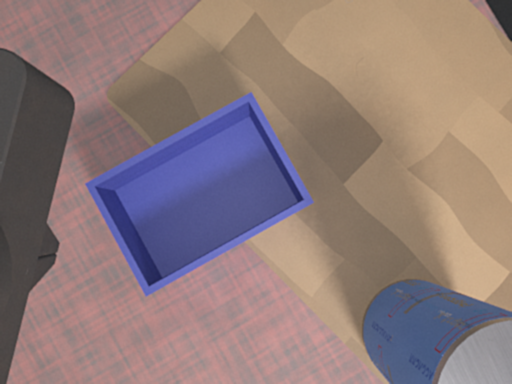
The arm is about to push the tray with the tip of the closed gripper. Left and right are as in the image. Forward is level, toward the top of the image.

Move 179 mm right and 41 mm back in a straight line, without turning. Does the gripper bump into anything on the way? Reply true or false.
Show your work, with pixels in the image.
Path of the gripper's tip: (51, 252) to (404, 334)
Height above the table: 64 mm to 64 mm
After 163 mm, the body of the gripper hits the can at (430, 380).
Answer: true
